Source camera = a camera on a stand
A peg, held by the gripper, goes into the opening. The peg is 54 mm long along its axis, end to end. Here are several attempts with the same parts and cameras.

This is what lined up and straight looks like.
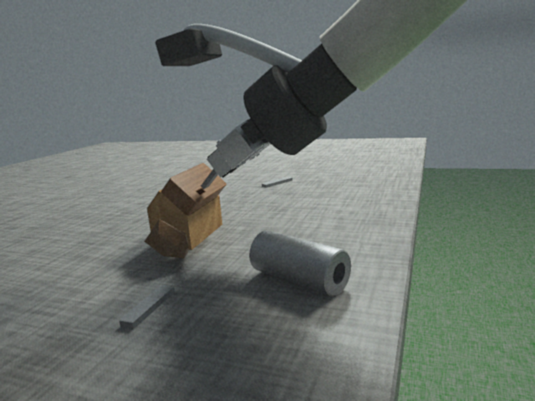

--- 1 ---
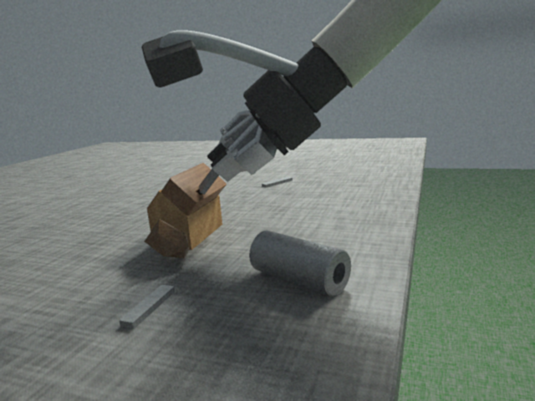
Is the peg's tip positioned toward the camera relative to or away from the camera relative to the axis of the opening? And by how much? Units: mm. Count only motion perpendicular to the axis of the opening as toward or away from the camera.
0.0 mm

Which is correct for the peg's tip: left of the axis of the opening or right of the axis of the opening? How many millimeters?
0.0 mm

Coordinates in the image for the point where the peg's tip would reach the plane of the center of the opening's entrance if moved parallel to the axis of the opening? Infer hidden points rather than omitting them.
x=200, y=191

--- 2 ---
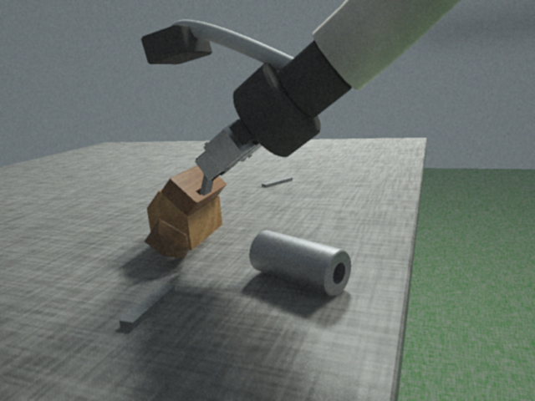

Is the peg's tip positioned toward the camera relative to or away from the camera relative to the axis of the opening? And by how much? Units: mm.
toward, 14.1 mm

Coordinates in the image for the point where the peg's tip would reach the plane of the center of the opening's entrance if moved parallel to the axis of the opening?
x=200, y=200

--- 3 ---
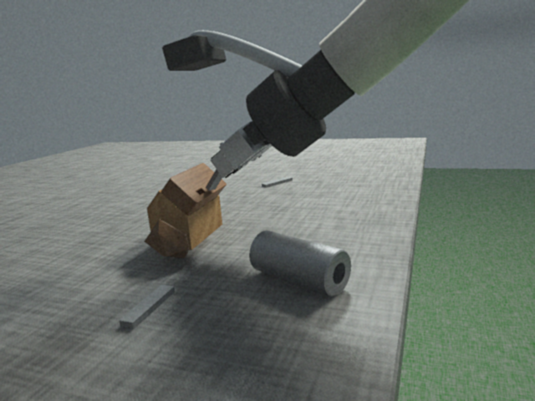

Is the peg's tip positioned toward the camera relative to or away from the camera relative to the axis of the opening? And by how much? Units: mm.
away, 11.8 mm

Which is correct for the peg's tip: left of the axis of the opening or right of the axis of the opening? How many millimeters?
right, 5.9 mm

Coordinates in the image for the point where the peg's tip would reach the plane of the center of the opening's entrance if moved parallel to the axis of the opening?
x=208, y=190

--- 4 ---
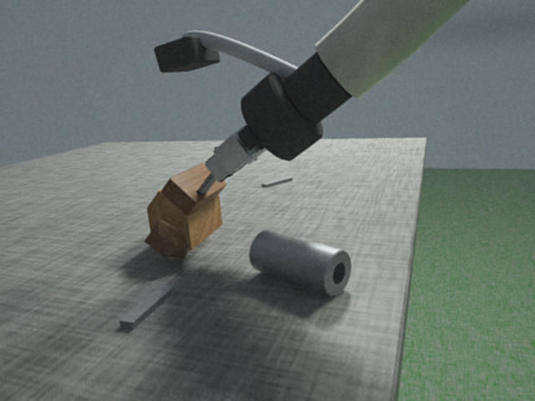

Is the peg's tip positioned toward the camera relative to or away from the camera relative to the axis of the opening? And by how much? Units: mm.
away, 1.8 mm

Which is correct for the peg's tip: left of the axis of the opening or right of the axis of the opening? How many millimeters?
right, 1.1 mm

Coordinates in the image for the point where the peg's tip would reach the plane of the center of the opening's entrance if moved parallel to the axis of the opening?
x=202, y=191

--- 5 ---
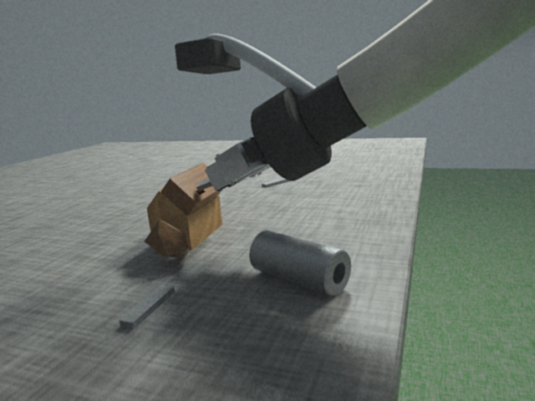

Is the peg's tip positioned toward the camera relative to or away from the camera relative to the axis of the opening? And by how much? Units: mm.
toward, 0.9 mm

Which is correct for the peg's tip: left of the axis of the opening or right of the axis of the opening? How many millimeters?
left, 4.0 mm

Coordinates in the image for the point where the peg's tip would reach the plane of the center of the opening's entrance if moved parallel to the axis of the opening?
x=197, y=189
